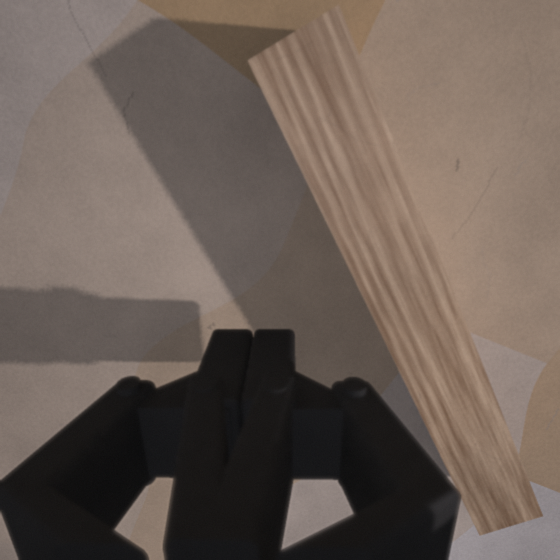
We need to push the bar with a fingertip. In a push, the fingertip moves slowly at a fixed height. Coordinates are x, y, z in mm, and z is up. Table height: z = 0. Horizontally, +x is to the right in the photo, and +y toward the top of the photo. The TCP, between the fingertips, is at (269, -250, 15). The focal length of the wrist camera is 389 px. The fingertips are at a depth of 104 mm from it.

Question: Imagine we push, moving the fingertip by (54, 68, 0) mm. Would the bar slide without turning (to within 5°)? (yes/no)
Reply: no

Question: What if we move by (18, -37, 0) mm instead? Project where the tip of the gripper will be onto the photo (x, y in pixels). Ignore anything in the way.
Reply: (319, 468)
